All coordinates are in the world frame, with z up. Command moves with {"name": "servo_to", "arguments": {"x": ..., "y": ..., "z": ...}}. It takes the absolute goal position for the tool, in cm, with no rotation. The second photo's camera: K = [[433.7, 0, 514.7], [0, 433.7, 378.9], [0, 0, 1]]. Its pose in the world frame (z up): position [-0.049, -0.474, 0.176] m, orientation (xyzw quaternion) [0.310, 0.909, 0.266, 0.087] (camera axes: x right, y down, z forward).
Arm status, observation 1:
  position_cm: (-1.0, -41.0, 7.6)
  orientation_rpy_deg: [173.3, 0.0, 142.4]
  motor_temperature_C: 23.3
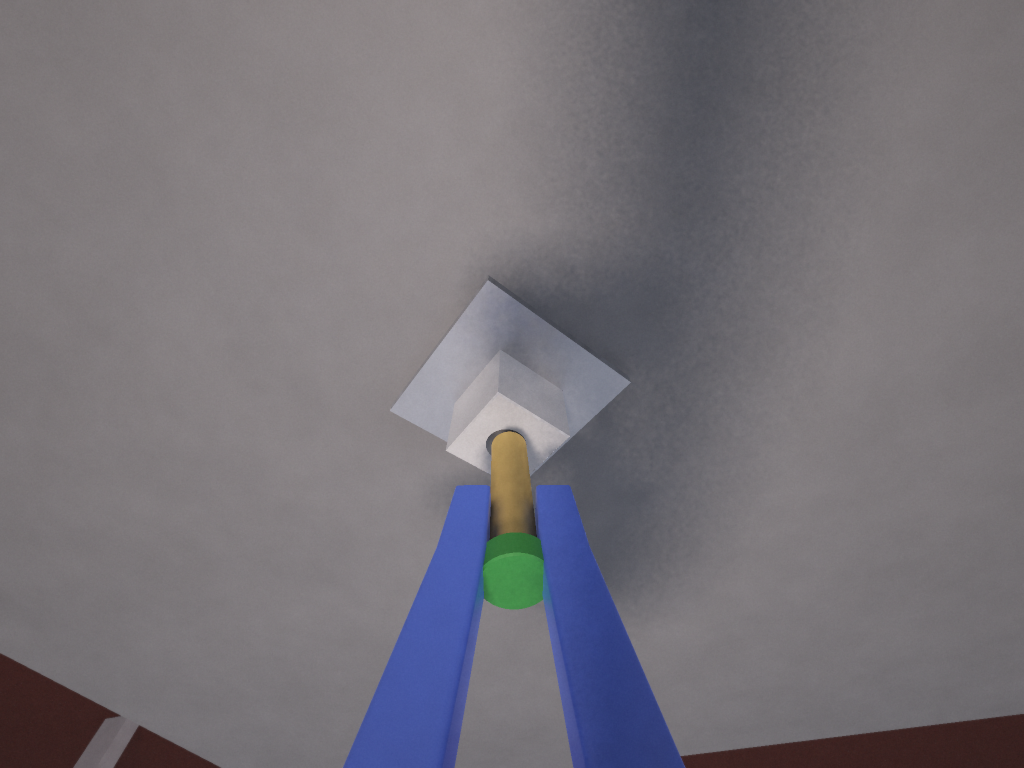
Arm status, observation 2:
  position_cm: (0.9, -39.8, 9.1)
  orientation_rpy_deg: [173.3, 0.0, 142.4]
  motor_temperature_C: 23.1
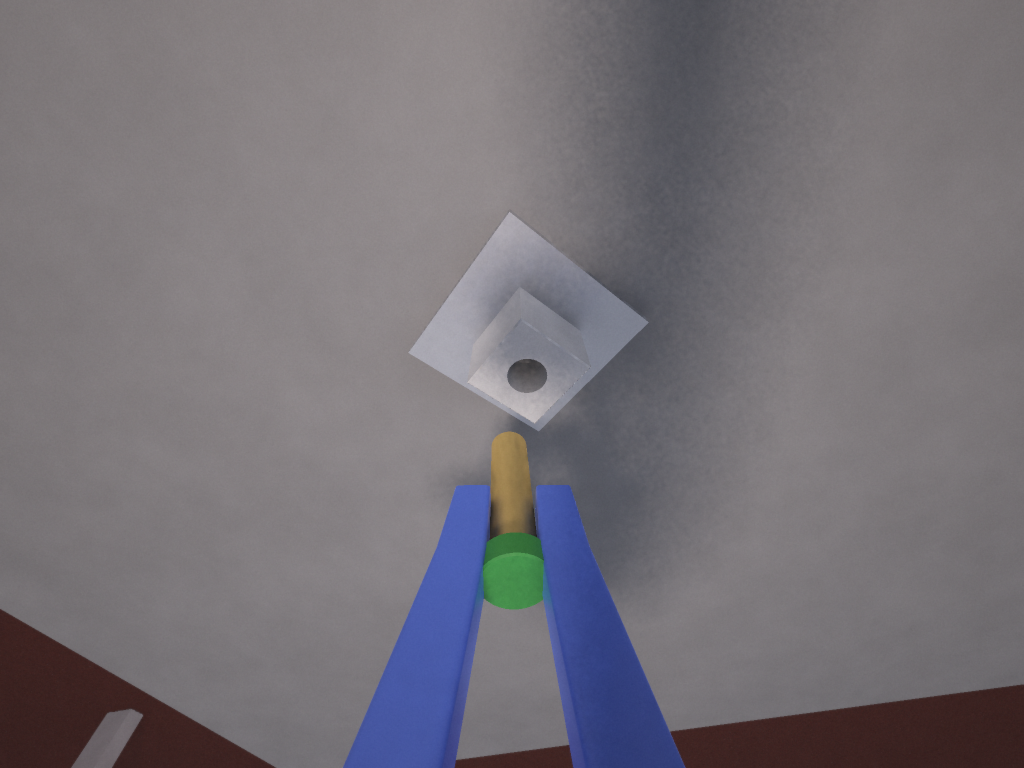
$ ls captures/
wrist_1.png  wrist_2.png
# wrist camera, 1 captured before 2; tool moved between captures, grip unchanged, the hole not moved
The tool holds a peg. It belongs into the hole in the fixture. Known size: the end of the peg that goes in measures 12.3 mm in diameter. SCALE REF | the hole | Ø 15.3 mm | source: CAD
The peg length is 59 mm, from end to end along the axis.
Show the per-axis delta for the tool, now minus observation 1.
(1.9, 1.2, 1.5)
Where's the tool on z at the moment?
9.1
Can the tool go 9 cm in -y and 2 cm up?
{"name": "servo_to", "arguments": {"x": 0.9, "y": -48.8, "z": 11.1}}
